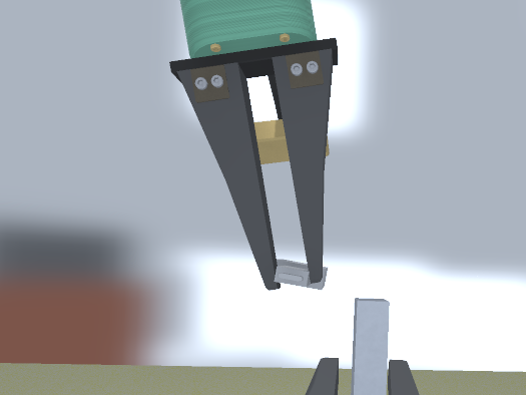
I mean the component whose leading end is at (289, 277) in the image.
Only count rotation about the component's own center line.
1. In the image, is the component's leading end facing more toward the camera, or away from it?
toward
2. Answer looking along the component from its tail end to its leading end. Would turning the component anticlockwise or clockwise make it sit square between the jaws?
clockwise
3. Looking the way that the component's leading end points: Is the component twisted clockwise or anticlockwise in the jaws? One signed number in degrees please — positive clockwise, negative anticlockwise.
-19.8
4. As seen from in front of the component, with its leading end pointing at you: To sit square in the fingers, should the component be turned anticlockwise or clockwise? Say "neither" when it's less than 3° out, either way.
anticlockwise
